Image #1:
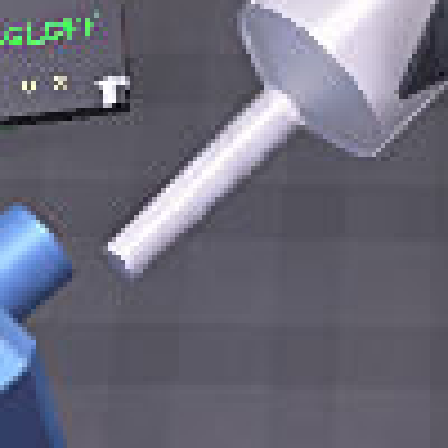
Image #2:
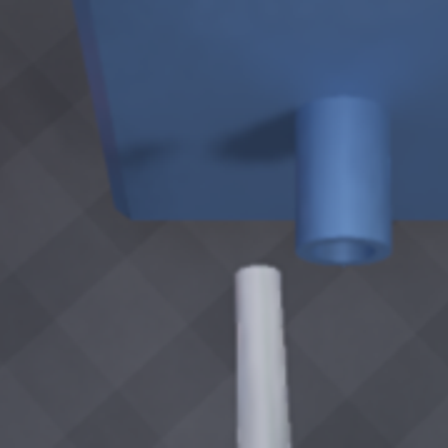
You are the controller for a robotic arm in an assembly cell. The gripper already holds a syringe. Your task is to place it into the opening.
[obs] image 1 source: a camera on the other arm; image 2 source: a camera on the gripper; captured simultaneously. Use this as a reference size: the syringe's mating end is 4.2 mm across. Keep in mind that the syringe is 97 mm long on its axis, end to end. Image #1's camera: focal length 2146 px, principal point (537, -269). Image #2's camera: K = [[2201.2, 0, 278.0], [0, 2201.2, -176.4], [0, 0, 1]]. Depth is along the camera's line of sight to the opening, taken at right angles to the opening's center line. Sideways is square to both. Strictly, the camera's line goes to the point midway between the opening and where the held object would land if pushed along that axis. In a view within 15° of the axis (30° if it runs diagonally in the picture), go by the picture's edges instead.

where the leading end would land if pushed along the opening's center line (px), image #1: (95, 284)
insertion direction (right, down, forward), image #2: [0.00, -0.88, 0.47]
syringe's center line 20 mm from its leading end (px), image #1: (291, 99)
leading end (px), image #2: (257, 273)
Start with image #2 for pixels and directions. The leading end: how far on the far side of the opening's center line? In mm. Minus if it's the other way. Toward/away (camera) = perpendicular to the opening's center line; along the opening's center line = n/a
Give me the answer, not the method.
-2.1
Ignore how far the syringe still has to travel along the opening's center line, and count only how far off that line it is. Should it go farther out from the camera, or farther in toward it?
Farther out from the camera, 2.1 mm.
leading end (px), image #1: (118, 264)
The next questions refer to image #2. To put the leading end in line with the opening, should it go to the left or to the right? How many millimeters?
6.9 mm right
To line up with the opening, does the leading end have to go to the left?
no
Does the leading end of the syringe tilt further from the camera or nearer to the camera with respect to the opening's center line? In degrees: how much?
2° further
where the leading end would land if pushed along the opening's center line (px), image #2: (257, 244)
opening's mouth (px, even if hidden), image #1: (43, 241)
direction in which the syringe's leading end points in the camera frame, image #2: [-0.04, -0.87, 0.50]
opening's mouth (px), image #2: (343, 251)
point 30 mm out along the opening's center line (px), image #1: (307, 19)
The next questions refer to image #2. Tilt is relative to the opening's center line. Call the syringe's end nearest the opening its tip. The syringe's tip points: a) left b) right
a
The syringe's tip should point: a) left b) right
b
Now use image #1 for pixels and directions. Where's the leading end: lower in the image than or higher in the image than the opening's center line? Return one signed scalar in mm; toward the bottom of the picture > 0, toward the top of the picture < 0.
5.4
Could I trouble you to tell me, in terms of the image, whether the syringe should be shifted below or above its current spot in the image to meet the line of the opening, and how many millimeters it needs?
Above, 5.4 mm
